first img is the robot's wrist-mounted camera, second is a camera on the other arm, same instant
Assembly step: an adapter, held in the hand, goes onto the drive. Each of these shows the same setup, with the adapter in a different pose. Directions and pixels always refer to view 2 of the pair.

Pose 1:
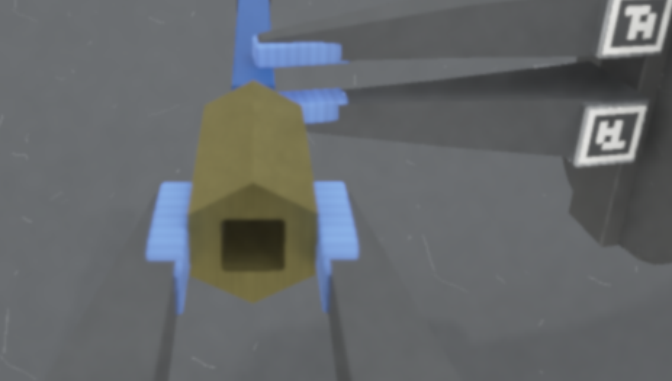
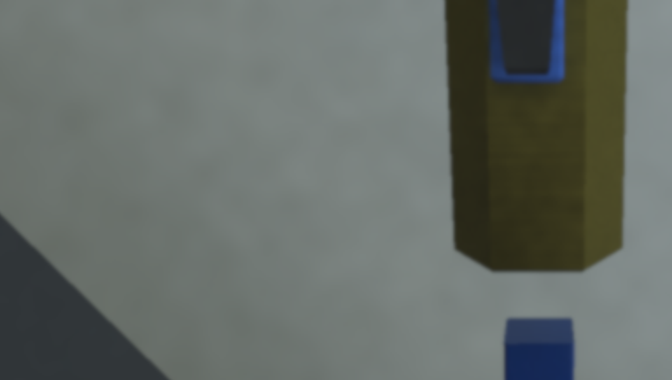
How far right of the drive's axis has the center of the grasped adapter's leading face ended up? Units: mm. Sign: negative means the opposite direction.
0.0

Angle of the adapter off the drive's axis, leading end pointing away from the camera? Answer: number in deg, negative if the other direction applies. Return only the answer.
0

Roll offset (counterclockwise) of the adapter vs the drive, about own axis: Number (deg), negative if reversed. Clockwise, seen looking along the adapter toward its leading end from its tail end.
0

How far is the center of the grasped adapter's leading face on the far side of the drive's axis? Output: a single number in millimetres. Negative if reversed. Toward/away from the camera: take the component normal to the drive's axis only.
0.0

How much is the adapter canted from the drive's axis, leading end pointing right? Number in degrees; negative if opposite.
0

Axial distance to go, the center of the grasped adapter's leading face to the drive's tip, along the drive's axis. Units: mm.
11.5 mm

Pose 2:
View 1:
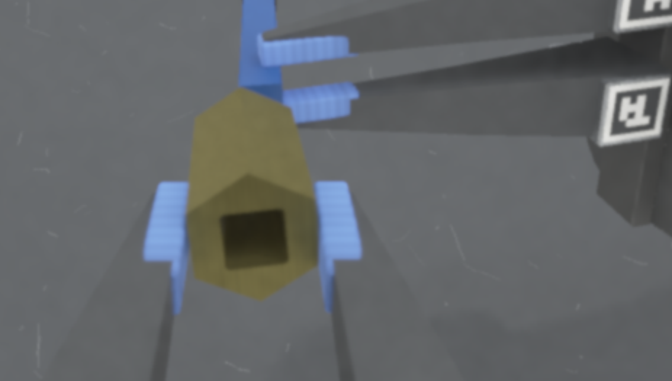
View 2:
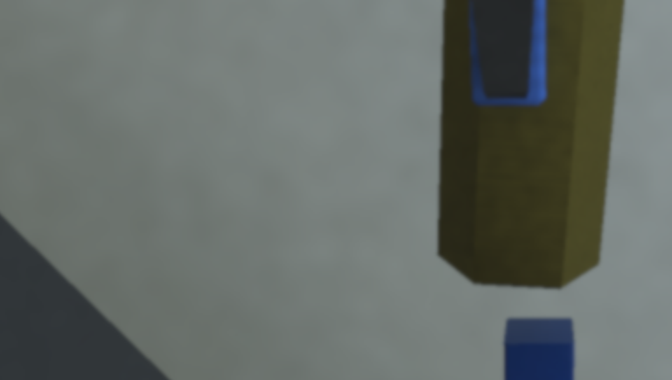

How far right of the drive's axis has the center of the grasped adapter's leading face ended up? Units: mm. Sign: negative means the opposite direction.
-2.8

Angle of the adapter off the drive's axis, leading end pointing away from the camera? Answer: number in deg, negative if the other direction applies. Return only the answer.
3

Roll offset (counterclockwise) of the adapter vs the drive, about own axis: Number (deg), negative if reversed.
1

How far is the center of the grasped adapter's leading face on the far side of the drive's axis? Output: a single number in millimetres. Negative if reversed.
3.6

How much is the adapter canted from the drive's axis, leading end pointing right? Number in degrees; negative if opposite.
-4

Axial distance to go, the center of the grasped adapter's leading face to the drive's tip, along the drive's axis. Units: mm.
8.9 mm
